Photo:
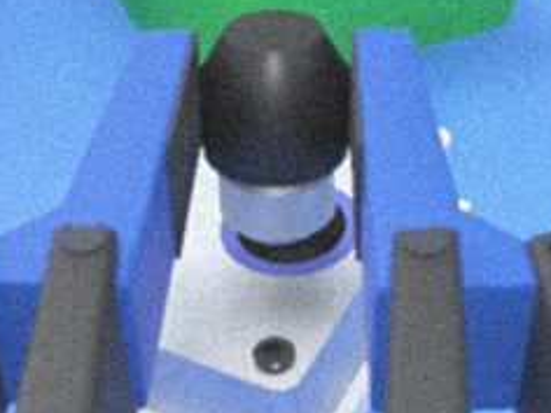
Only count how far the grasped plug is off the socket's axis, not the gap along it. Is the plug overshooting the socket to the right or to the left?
left

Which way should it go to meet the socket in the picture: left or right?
Right

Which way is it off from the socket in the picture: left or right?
Left

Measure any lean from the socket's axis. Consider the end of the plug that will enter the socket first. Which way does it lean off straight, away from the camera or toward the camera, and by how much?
Toward the camera, 6°

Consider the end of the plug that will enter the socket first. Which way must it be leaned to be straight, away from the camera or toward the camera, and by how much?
Away from the camera, 6°

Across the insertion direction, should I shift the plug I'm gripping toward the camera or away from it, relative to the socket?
I should shift it away from the camera.

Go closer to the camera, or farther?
Farther.

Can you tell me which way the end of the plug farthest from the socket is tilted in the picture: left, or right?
Right

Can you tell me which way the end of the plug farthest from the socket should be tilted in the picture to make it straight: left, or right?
Left
